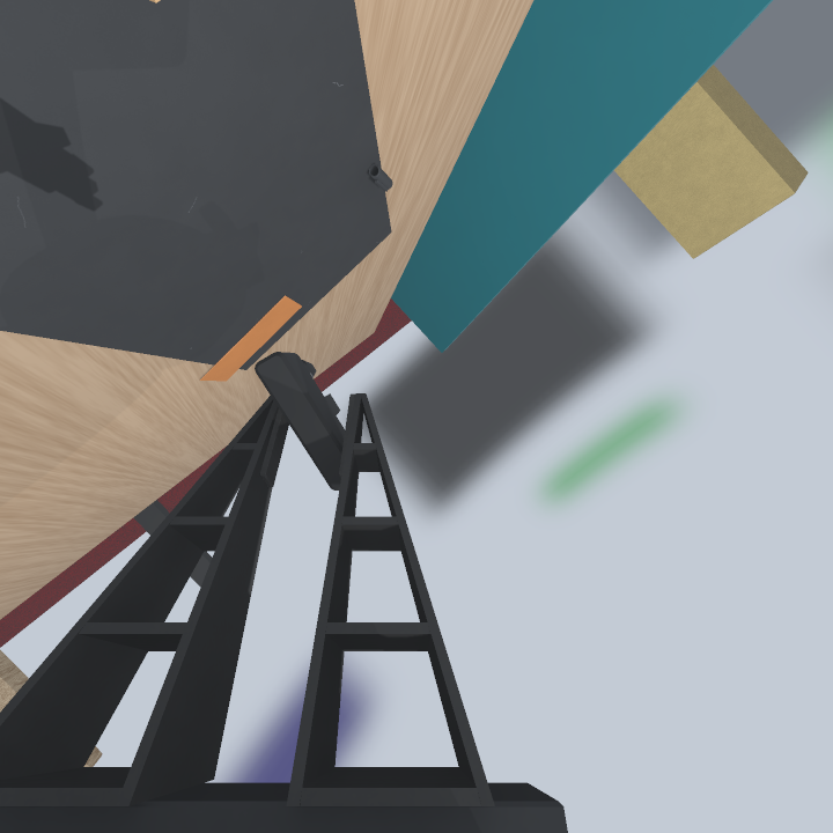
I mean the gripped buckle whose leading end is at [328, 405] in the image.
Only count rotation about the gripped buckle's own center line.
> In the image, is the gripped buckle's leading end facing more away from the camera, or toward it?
away

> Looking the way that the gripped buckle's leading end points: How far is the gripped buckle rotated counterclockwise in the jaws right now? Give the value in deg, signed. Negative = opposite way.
30
